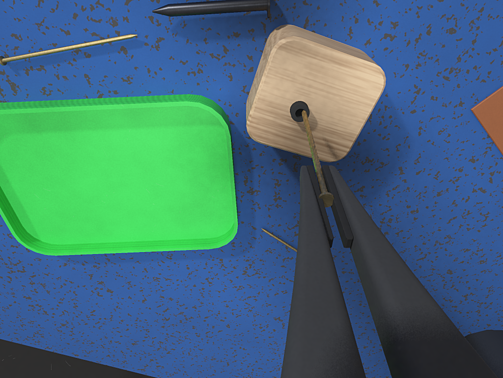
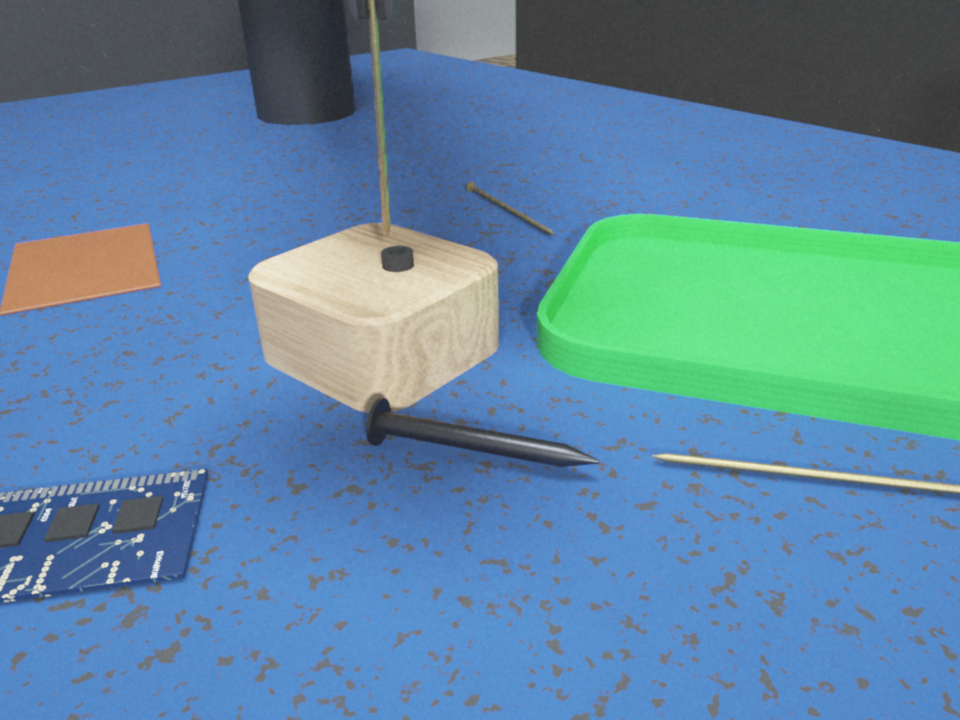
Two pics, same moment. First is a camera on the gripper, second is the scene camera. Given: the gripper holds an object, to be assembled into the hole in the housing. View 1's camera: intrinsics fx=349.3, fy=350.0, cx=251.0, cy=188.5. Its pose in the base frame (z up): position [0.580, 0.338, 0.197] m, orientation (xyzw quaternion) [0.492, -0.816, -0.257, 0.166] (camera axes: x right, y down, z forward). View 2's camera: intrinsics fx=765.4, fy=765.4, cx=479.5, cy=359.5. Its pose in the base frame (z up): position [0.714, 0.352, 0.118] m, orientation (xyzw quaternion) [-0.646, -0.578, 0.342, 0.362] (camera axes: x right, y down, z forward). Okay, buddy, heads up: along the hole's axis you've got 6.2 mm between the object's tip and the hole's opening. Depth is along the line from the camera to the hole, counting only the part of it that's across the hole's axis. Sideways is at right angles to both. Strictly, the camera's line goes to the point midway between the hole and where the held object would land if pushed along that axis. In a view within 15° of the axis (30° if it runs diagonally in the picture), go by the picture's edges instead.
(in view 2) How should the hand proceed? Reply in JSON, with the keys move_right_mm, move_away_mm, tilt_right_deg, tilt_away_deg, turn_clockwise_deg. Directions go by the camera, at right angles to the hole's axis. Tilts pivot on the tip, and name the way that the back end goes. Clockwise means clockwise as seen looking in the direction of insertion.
{"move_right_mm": 2.3, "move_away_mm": 3.4, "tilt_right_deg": -1, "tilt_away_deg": 4, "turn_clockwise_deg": 0}
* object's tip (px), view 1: (303, 110)
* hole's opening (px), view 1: (300, 113)
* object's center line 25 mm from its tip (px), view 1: (308, 131)
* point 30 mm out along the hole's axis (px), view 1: (309, 141)
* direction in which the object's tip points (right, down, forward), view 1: [0.04, -0.54, 0.84]
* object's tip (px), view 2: (387, 236)
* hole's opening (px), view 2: (397, 251)
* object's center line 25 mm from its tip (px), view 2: (381, 149)
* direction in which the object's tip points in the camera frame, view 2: [-0.01, 0.83, 0.56]
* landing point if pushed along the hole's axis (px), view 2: (389, 256)
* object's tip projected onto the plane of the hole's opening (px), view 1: (301, 105)
